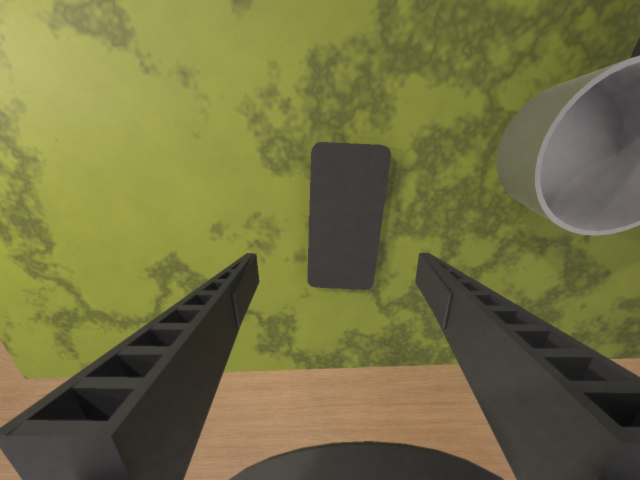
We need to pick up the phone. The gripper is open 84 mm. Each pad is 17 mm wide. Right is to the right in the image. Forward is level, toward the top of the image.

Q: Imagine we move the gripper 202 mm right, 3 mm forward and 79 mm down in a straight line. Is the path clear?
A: No
